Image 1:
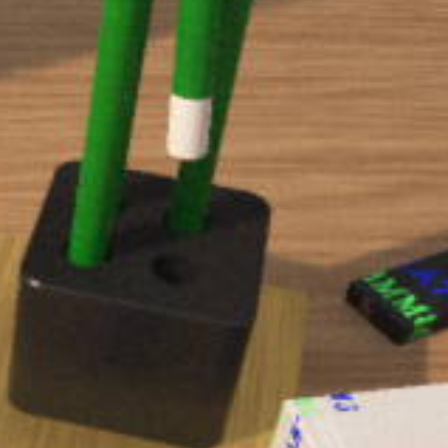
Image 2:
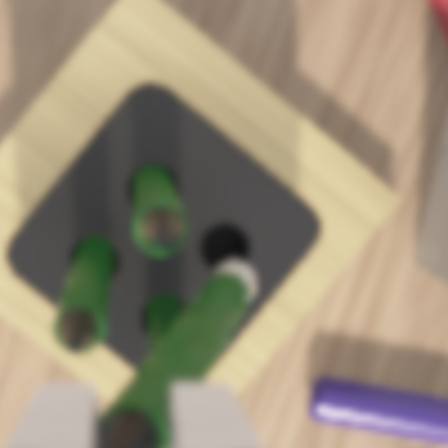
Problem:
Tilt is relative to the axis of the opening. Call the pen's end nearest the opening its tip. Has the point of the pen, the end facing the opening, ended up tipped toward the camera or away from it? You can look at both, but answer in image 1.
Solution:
Toward the camera
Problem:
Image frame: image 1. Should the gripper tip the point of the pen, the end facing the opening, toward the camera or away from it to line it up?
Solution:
Away from it
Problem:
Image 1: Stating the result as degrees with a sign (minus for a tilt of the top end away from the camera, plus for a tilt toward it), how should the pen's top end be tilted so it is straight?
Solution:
+8°
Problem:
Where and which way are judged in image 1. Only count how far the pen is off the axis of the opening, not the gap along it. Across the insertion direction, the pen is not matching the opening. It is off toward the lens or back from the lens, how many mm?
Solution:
Toward the lens, 1.9 mm.
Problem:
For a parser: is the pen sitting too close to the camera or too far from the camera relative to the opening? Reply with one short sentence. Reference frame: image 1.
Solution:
It is too close to the camera.
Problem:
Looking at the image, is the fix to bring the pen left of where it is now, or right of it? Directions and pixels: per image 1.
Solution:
The fix is to bring it right.
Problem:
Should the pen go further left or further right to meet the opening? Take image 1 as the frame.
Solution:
right
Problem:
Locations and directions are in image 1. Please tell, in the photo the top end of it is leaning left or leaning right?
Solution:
left
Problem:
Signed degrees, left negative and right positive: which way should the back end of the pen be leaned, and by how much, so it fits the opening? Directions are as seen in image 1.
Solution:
+6°
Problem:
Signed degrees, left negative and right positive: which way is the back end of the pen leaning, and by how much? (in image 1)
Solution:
-6°
